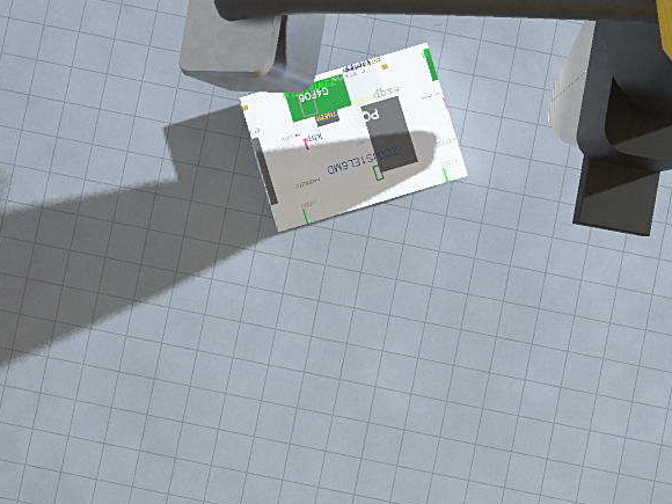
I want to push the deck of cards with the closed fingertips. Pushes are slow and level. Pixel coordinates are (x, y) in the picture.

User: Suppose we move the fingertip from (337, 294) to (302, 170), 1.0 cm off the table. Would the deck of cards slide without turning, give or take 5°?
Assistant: No
